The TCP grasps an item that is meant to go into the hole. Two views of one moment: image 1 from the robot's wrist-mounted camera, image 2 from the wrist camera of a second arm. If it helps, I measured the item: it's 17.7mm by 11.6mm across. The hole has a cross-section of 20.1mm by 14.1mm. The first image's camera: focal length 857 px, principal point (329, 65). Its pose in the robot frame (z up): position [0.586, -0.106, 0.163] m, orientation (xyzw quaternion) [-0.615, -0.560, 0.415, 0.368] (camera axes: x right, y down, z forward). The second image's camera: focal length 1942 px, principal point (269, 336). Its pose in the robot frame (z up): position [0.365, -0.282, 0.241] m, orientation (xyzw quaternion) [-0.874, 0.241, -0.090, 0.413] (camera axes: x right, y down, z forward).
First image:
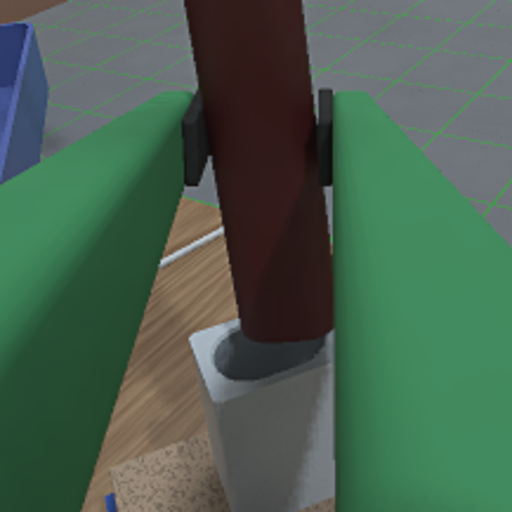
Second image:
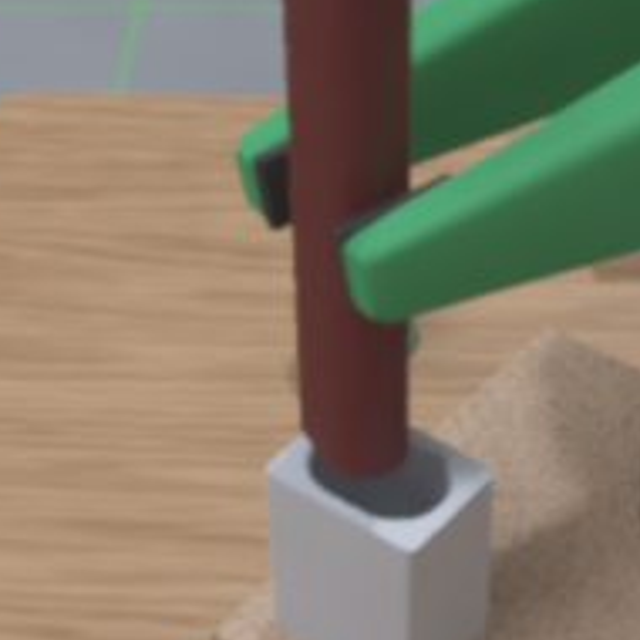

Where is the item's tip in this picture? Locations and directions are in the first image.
(289, 319)

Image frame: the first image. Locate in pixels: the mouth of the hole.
(268, 344)

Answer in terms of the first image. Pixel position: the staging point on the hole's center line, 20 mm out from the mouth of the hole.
(253, 250)

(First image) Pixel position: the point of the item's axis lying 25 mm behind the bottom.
(272, 199)

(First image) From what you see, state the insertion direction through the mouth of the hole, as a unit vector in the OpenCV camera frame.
[0.10, 0.92, 0.38]

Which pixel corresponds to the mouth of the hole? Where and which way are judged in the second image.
(379, 470)

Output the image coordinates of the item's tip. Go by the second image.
(353, 434)

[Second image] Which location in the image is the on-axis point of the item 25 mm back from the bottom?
(351, 288)

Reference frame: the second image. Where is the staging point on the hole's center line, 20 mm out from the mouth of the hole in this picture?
(378, 356)

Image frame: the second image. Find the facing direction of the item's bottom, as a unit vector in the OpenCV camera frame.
[0.04, 0.76, 0.64]

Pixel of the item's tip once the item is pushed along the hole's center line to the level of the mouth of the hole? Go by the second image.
(354, 455)

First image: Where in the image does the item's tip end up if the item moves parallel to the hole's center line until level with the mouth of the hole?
(292, 337)

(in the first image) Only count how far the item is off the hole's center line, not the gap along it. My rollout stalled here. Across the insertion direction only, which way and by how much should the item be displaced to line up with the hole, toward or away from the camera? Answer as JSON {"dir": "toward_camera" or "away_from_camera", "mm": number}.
{"dir": "toward_camera", "mm": 0.8}

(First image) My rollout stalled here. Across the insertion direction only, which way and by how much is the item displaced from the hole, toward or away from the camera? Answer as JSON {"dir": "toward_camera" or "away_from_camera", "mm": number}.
{"dir": "away_from_camera", "mm": 0.8}

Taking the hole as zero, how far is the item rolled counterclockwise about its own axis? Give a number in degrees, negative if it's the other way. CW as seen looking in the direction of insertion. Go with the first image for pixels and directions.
-23

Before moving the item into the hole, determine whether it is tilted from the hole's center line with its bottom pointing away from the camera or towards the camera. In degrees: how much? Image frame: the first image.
0 degrees

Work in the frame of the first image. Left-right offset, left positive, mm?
-4.3 mm

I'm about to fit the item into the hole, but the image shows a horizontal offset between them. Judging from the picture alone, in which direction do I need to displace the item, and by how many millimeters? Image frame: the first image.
Left, 4.3 mm.
